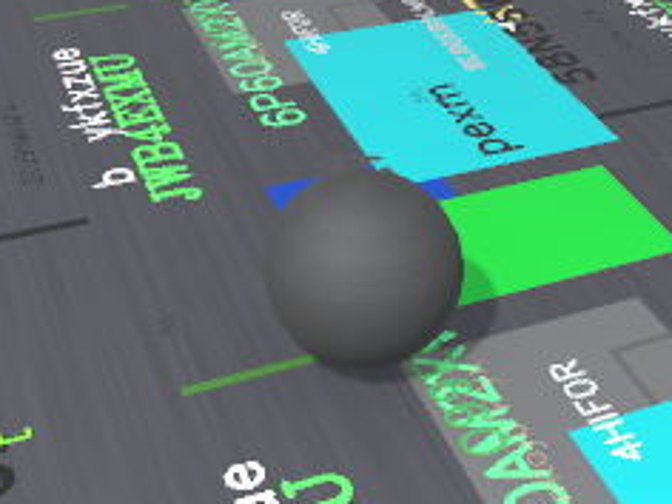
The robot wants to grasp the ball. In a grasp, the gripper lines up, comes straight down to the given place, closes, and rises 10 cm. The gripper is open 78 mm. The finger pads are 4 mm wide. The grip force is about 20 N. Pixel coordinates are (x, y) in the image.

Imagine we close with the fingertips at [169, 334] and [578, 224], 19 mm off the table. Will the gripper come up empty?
No.
